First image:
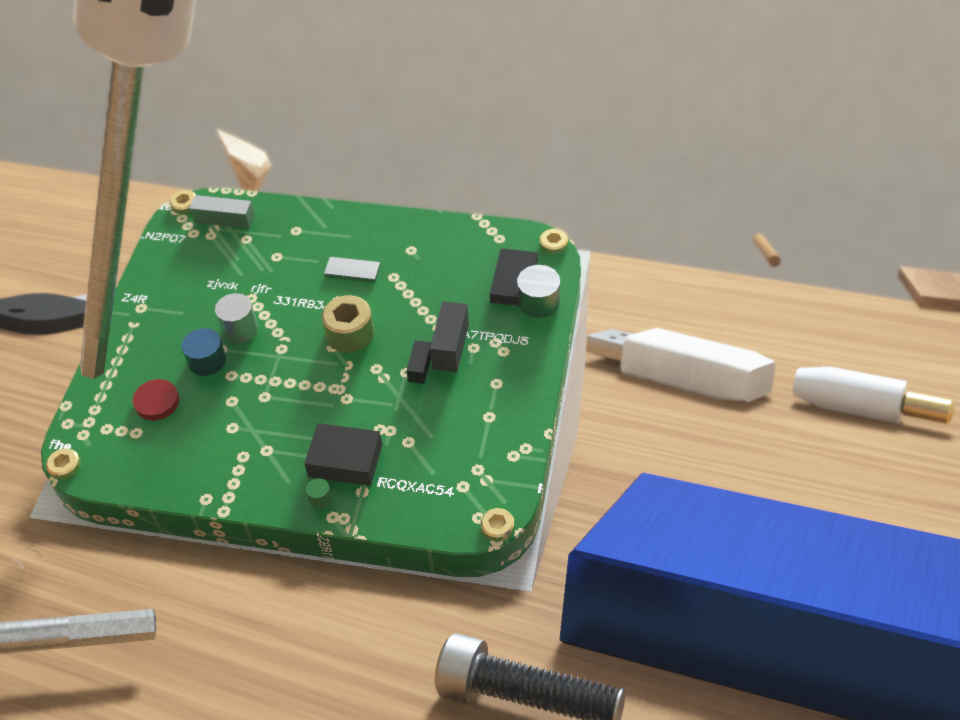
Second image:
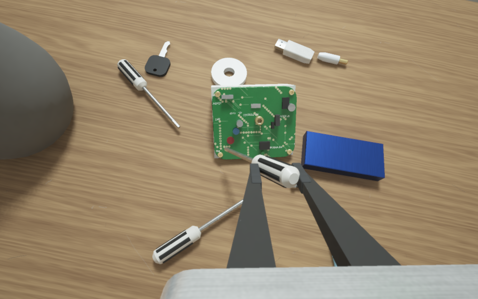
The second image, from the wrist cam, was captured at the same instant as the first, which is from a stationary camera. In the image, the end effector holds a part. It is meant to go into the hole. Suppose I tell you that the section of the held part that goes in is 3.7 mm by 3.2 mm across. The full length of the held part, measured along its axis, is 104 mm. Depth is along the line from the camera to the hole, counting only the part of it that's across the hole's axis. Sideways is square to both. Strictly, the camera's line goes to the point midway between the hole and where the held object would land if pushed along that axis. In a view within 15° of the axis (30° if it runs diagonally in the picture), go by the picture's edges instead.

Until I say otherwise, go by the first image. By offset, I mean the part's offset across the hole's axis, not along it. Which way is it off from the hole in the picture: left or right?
Left
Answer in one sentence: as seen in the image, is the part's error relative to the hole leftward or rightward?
Its error is leftward.
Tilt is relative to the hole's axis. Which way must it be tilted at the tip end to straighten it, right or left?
right
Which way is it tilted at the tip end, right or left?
left
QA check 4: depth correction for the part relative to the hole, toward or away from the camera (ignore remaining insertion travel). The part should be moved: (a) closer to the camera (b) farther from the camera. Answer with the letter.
b
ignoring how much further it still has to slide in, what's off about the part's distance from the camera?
it's too close
